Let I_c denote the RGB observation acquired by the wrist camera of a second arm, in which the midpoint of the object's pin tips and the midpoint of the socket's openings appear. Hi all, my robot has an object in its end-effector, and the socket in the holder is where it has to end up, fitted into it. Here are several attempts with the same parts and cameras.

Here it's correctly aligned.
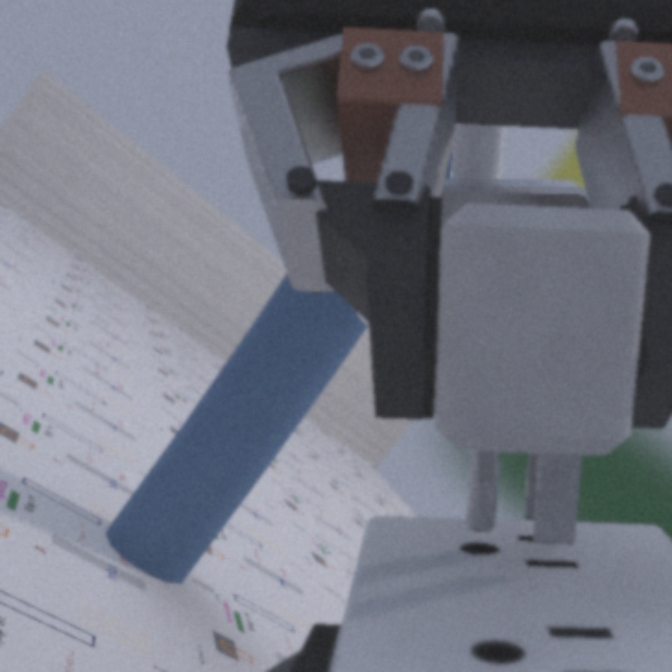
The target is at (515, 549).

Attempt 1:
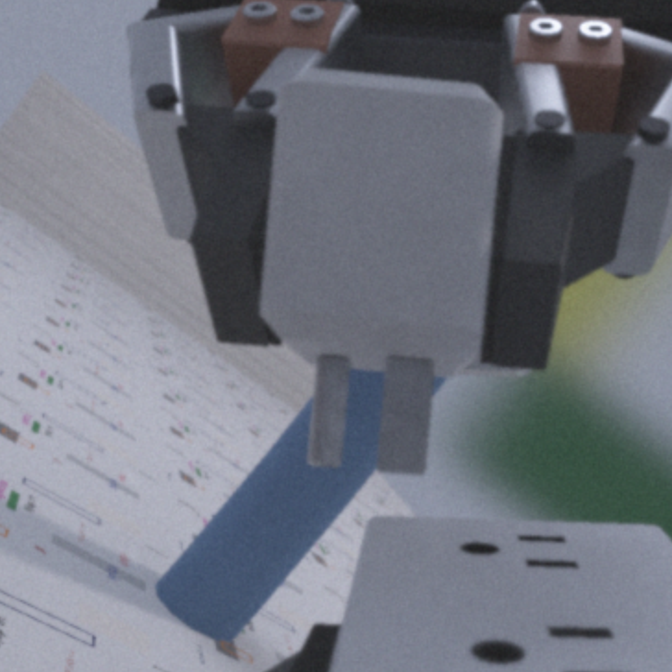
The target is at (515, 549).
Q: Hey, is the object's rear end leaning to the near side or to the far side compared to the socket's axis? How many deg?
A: far side, 14°

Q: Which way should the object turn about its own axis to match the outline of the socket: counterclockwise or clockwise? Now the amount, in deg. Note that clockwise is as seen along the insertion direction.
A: counterclockwise, 2°

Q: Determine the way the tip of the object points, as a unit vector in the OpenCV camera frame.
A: [-0.09, 1.00, 0.01]

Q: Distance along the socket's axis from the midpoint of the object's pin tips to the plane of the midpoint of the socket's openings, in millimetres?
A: 16.2 mm

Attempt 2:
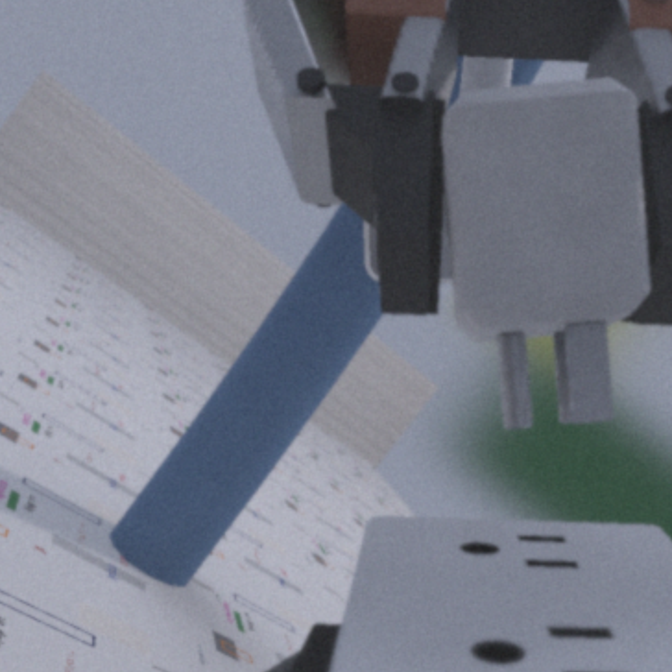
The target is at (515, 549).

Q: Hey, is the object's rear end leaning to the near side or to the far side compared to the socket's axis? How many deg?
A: far side, 9°

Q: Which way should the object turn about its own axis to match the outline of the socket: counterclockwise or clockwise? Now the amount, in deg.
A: 0°

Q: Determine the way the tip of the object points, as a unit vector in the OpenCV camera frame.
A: [0.09, 0.99, 0.08]

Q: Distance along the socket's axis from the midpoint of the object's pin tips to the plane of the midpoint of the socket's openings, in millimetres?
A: 20.1 mm

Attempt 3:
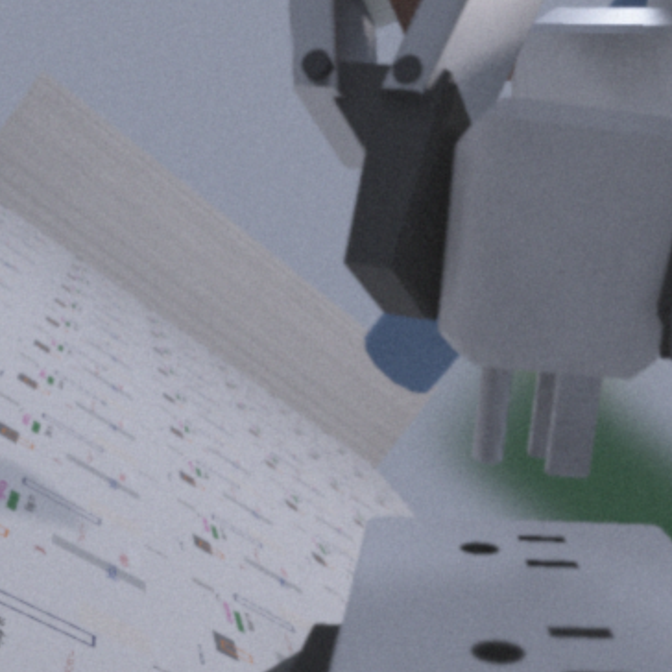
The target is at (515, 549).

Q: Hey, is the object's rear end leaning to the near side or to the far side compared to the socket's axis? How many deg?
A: far side, 1°

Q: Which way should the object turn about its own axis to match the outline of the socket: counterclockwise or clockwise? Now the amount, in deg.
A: clockwise, 5°

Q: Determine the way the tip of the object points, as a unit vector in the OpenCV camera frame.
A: [-0.10, 0.97, 0.24]

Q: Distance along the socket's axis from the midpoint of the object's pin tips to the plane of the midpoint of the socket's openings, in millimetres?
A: 15.4 mm

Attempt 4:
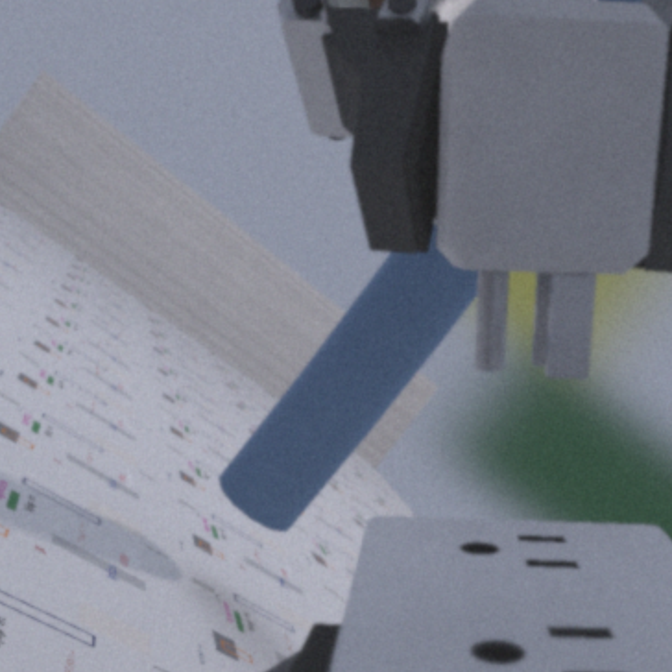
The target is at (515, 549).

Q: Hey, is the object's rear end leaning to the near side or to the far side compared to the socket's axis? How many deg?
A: near side, 1°

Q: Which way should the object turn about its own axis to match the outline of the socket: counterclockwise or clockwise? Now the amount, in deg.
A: clockwise, 3°

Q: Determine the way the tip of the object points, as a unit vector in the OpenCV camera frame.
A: [-0.03, 0.96, 0.27]

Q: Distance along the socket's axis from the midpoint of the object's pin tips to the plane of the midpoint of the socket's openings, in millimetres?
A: 29.0 mm

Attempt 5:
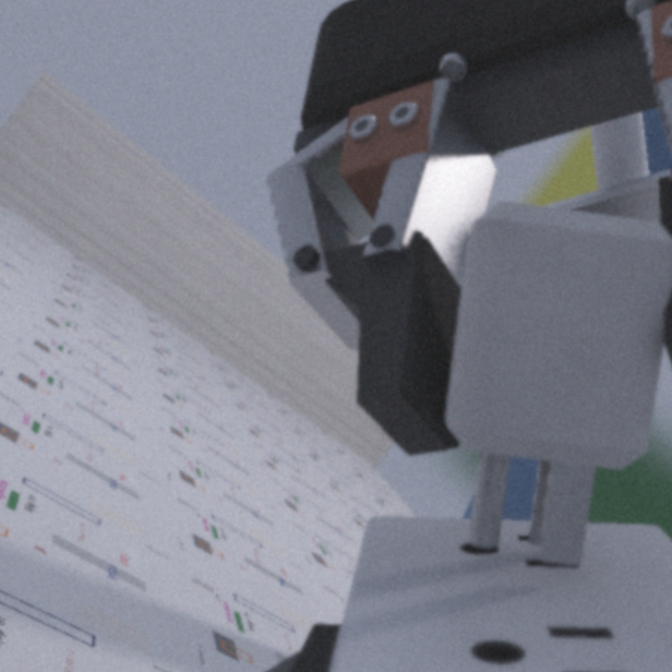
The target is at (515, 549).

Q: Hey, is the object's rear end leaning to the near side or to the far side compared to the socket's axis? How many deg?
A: far side, 7°

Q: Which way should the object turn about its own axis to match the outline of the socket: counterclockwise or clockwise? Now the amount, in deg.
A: counterclockwise, 1°

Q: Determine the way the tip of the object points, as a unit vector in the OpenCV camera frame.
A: [-0.13, 0.98, 0.13]

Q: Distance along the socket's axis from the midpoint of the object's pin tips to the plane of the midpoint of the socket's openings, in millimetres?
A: 2.0 mm

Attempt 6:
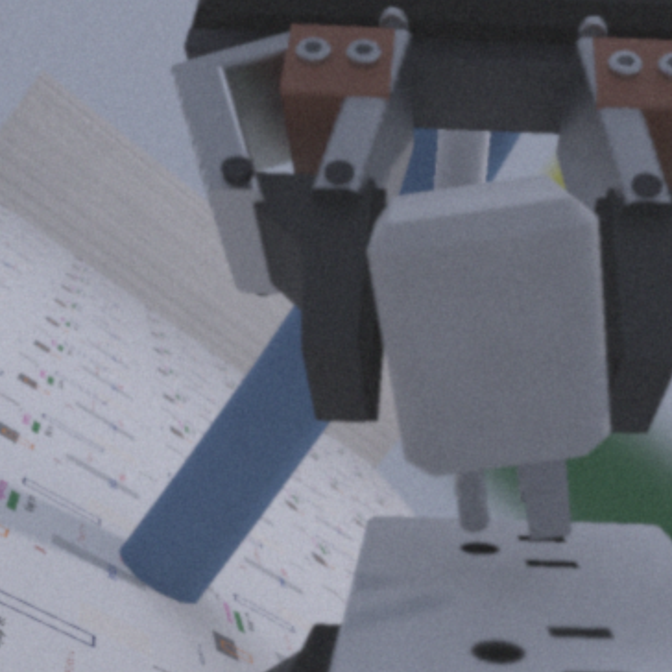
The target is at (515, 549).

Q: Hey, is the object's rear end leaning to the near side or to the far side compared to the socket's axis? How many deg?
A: near side, 13°

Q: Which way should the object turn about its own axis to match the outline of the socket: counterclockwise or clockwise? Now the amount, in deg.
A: 0°

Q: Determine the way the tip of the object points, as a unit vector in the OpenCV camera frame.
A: [0.14, 0.89, 0.44]

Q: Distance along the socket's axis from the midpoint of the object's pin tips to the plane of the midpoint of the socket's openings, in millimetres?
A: 6.0 mm

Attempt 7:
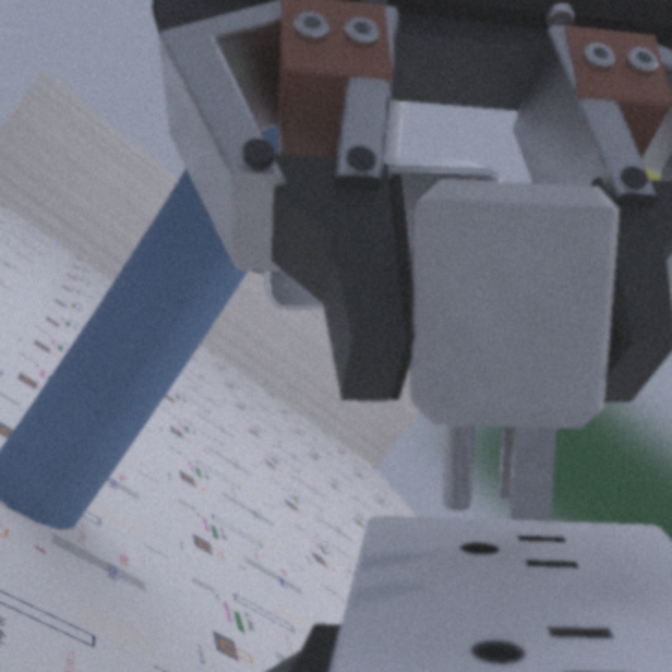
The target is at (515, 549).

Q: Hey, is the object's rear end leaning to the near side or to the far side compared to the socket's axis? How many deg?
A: far side, 2°

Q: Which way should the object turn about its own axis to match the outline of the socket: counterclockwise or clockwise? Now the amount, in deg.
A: clockwise, 3°

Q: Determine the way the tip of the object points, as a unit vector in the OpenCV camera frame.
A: [-0.04, 0.97, 0.22]

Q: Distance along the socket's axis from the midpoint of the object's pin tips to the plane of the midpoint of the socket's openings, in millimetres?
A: 6.3 mm
